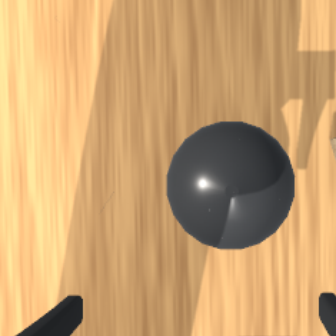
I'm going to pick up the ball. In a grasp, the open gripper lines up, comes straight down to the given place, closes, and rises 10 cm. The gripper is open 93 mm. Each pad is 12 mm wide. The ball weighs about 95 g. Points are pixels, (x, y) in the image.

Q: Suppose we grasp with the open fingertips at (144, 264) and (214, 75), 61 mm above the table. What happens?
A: The fingers miss it, and close on air.
